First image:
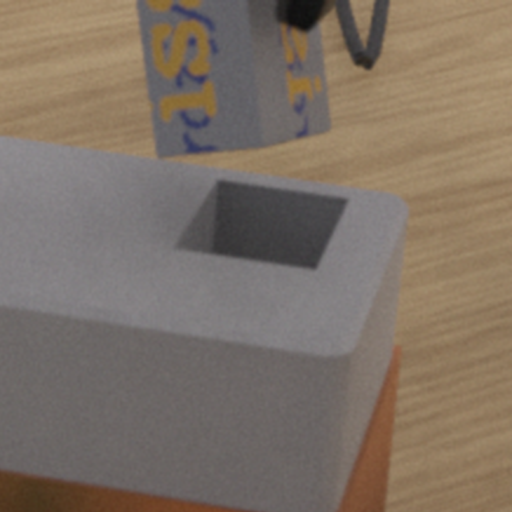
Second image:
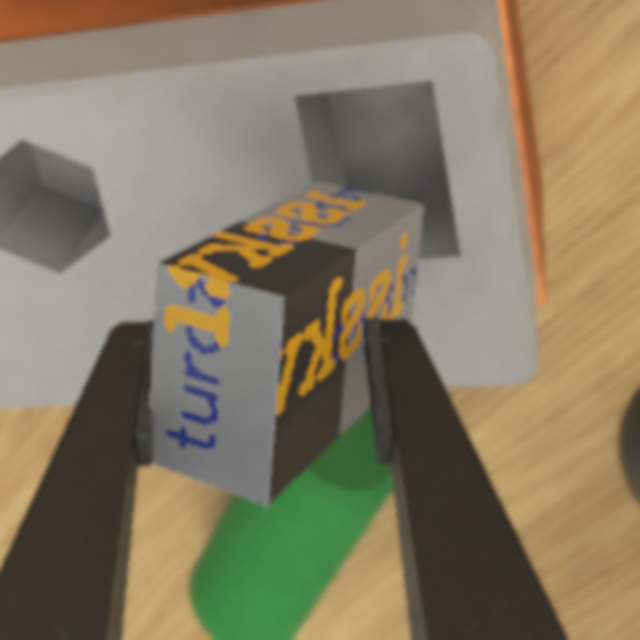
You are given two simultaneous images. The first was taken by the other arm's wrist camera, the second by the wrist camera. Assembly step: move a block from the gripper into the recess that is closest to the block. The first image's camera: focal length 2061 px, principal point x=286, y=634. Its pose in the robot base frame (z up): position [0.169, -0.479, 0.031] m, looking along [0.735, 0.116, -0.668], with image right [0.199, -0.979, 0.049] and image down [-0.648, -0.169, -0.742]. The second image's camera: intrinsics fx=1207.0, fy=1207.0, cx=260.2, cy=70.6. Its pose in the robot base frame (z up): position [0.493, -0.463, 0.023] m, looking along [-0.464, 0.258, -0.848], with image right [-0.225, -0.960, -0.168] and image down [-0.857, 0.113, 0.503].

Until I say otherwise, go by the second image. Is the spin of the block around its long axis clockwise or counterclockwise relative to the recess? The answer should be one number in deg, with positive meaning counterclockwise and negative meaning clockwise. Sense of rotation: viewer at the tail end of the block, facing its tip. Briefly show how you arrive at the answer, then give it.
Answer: Across its tip, its midline runs from x=311, y=261 to x=415, y=288
Matched to the recess, that would run from x=311, y=272 to x=415, y=276
So it's rolled about 12° clockwise
Answer: -12
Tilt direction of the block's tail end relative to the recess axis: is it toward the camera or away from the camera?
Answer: toward
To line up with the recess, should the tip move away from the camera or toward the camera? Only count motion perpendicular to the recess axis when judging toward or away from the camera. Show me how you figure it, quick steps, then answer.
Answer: The second image: tip at x=362, y=274, recess at x=378, y=177
The first image: tip at x=246, y=144, recess at x=264, y=222
Let g be the gap along the axis, d the offset away from the second image's camera, and s the offset to the right in the second image
s ≈ 1.0 mm
In the second image it looks 12.4 mm out along the axis: 0.45 g + 0.89 d - 0.01 s = 12.4
In the first image it looks 9.3 mm out along the axis: 0.93 g - 0.32 d - 0.19 s = 9.3
Solving: g = 12.8 mm, d = 7.5 mm
Answer: toward
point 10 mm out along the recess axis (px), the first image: x=270, y=149
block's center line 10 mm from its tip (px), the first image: x=236, y=62
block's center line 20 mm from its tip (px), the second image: x=291, y=326
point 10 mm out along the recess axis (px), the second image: x=369, y=212
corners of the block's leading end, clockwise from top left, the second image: x=318, y=180, x=424, y=203, x=407, y=370, x=304, y=340
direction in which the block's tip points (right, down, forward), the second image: [0.47, -0.14, 0.87]
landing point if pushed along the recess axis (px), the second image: x=374, y=226
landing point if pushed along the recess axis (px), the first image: x=239, y=240
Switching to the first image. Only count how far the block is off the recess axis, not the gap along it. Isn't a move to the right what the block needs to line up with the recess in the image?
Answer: Yes
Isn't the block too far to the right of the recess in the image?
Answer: No
